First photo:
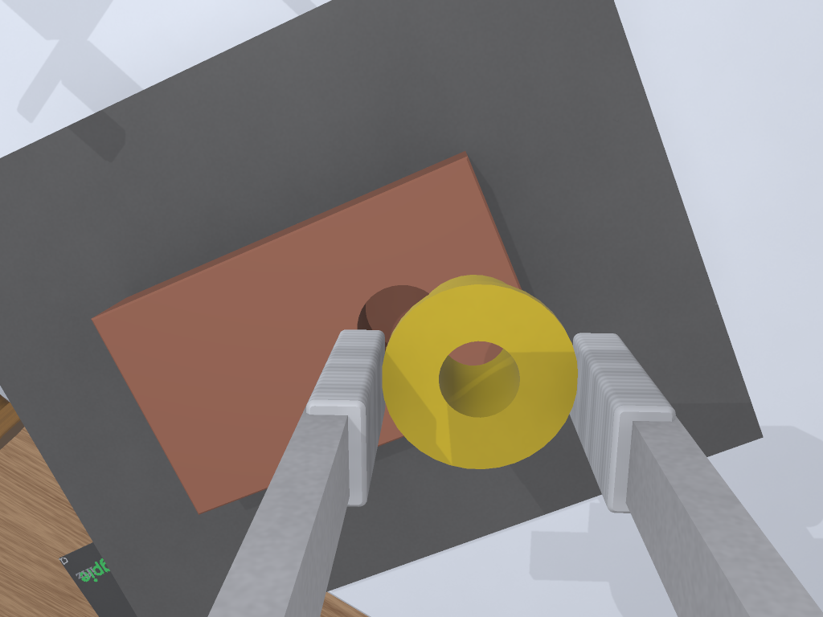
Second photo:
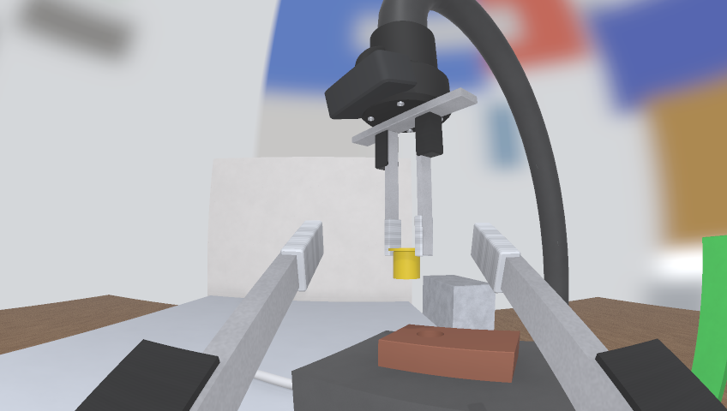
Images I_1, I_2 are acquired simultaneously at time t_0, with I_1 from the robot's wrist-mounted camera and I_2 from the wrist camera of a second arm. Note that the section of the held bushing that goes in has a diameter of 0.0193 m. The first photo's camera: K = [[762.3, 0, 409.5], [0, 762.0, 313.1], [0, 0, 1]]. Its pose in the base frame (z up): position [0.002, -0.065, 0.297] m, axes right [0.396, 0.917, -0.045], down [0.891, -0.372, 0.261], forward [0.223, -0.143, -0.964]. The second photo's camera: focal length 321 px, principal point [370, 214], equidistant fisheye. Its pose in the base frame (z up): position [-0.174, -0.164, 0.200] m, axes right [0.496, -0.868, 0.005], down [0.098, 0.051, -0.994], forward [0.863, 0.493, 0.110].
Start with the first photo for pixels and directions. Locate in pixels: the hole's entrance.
[402, 329]

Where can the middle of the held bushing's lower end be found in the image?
[473, 333]

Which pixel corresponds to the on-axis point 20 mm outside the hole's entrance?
[397, 359]

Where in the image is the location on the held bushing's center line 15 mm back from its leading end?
[477, 364]

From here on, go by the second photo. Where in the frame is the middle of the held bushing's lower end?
[406, 278]

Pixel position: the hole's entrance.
[430, 333]

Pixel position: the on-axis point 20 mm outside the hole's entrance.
[431, 306]

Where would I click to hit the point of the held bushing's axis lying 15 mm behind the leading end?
[406, 257]

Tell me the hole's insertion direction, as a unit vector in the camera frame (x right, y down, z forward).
[0.00, 0.99, -0.11]

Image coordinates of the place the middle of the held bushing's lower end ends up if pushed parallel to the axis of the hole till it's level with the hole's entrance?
[405, 333]

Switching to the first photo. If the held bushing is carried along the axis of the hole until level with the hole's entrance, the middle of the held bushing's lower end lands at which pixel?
[466, 278]

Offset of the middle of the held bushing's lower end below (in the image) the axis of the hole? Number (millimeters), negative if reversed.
-11.4

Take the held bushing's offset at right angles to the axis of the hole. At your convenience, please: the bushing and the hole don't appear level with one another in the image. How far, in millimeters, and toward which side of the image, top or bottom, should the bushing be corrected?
Toward the bottom, 11.4 mm

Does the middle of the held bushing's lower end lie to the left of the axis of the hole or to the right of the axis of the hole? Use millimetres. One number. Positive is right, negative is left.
13.5
